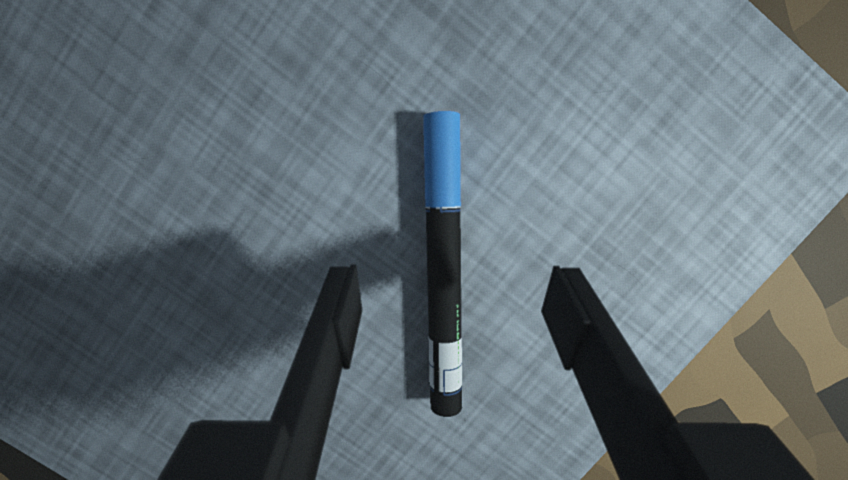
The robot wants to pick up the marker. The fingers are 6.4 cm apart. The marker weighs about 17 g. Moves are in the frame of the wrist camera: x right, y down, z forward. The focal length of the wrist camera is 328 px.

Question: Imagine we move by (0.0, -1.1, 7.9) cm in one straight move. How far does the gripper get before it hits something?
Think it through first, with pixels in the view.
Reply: Path of the gripper's tip: (453, 288) to (441, 249)
Height above the table: 5.0 cm to -3.0 cm
After 4.6 cm, a finger hits the table at (511, 277).
Answer: About 4.6 cm

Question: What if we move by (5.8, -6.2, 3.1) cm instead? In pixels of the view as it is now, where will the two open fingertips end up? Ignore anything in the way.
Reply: (505, 136) and (652, 137)

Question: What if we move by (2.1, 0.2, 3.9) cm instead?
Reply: (421, 280) and (560, 280)

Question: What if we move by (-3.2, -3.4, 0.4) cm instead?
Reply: (273, 191) and (453, 191)
